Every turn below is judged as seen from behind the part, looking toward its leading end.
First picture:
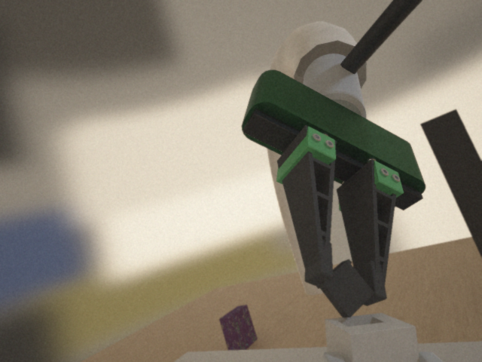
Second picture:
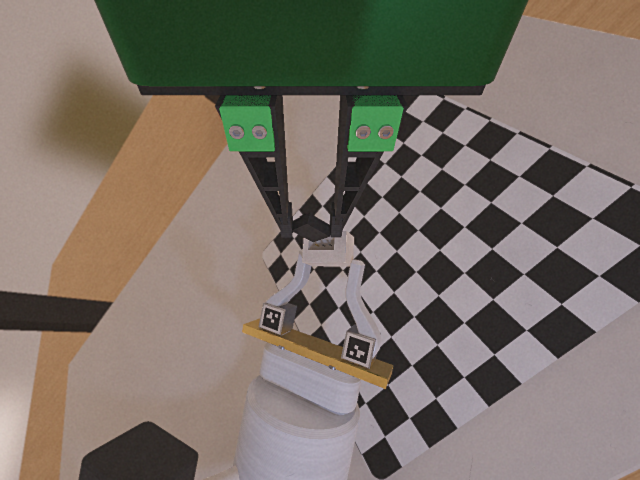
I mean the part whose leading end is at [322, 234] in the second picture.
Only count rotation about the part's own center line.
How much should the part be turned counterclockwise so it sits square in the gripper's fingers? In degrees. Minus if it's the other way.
21
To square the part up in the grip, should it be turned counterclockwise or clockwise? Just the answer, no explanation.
counterclockwise
